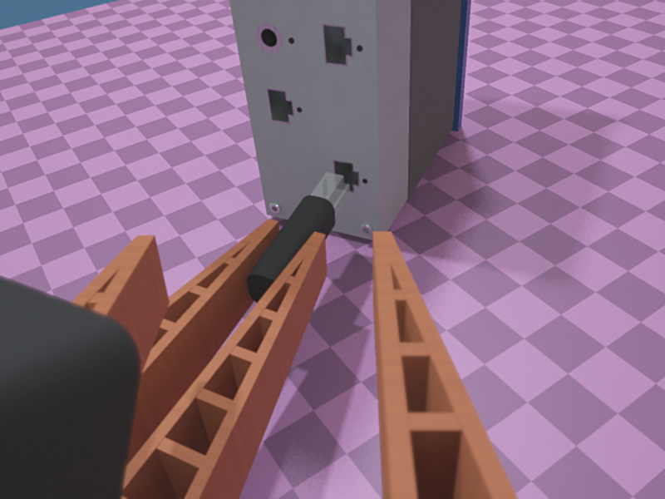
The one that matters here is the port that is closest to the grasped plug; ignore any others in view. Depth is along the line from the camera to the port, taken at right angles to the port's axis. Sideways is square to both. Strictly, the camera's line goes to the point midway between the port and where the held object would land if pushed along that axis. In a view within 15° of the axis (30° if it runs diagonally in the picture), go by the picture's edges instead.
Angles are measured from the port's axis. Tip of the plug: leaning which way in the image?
Left
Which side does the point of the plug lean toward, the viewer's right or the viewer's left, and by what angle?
The viewer's left, 3°
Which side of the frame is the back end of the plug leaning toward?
Right
